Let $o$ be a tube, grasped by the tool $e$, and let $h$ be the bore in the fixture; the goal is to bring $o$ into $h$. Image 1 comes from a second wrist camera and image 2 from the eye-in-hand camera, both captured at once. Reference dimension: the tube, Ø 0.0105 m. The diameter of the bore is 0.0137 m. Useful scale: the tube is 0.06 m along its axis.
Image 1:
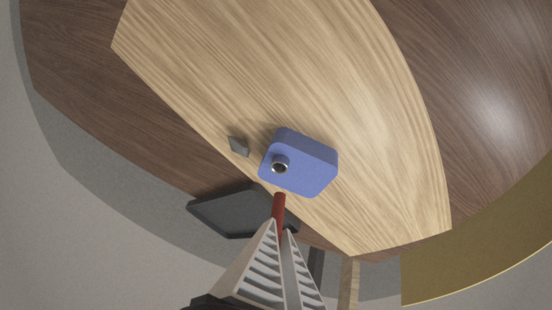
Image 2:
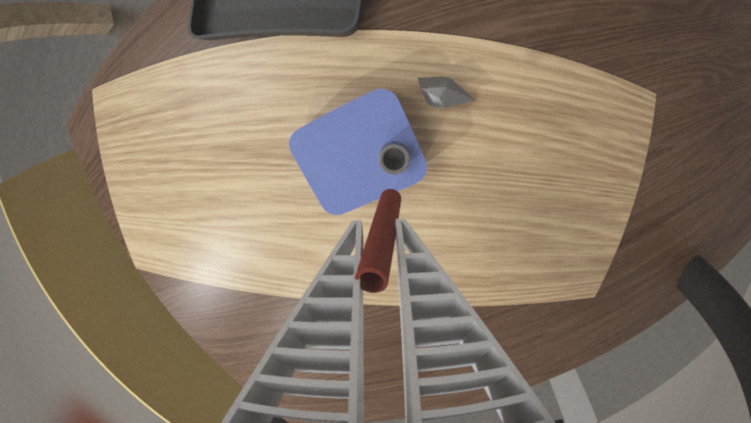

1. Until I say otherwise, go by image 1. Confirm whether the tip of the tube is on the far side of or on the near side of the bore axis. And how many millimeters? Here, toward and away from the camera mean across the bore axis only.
Near side, 7.1 mm

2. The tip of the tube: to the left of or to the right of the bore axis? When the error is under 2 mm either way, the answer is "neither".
Right

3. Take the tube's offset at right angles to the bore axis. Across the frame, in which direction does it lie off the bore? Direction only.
right

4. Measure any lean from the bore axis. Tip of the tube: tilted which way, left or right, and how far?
6° to the left

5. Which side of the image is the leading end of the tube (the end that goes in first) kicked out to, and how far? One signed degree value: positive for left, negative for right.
6°

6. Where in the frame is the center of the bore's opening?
[278, 168]

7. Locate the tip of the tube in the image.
[279, 195]

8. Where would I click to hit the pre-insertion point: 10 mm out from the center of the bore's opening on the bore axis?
[276, 175]

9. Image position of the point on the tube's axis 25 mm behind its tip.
[276, 220]

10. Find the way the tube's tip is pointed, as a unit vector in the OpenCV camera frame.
[0.12, -0.70, 0.70]

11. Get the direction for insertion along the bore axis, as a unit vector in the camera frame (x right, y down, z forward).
[0.22, -0.67, 0.71]

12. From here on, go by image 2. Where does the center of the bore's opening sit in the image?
[394, 159]

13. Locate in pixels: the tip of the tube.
[390, 198]

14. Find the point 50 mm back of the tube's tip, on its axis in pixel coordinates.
[375, 261]

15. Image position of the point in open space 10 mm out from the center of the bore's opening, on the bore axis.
[394, 164]

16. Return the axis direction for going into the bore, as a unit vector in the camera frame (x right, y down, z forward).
[0.05, -0.42, 0.91]

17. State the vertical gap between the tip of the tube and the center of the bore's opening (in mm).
36.1 mm

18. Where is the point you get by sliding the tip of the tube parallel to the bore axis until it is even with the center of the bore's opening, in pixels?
[391, 176]

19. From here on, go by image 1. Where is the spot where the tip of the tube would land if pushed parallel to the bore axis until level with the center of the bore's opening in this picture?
[287, 165]

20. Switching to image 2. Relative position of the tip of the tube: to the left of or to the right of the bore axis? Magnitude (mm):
Left, 2.1 mm
